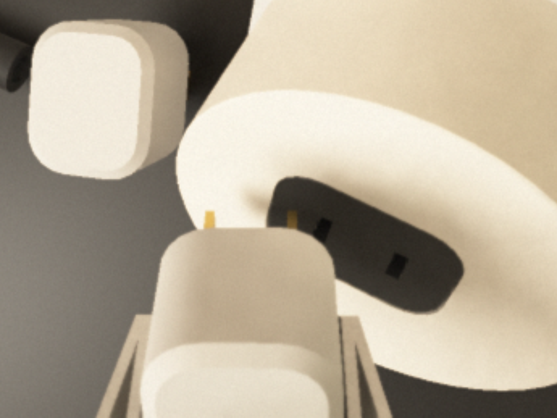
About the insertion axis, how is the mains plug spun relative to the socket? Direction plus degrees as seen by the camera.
CCW 14°

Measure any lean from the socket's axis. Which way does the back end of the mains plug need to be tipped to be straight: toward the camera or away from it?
The back end needs to be tipped away from the camera.

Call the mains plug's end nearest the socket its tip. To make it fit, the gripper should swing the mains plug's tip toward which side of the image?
Right

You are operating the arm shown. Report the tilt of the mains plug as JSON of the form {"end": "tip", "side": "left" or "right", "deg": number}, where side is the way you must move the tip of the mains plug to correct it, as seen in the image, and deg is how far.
{"end": "tip", "side": "right", "deg": 18}

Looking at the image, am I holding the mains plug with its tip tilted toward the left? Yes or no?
Yes

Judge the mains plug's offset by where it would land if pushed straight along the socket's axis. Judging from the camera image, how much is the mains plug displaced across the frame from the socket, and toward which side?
16.4 mm toward the left

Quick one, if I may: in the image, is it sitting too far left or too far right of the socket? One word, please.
left
